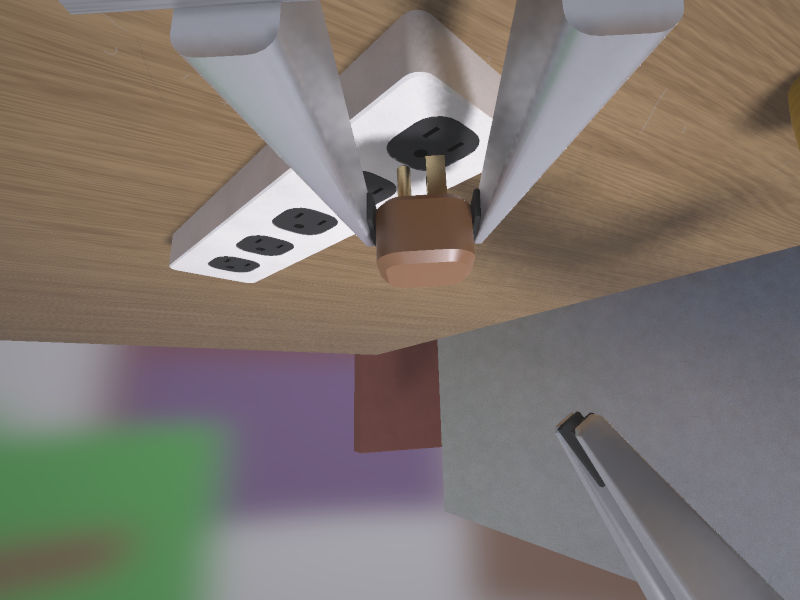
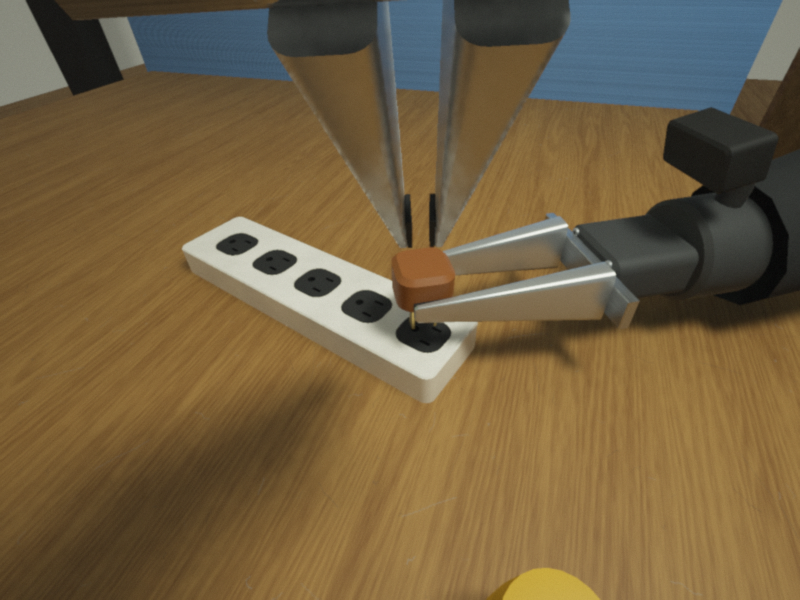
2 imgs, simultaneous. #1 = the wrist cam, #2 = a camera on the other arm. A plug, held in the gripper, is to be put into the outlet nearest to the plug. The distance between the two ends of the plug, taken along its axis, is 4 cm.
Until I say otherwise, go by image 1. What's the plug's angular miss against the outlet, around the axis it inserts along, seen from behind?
43 degrees clockwise

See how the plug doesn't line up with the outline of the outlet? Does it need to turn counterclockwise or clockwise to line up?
counterclockwise

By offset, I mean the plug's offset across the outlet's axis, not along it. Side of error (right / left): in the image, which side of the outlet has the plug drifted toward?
Left

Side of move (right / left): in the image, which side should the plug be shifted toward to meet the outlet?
Right

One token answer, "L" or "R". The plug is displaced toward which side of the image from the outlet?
L
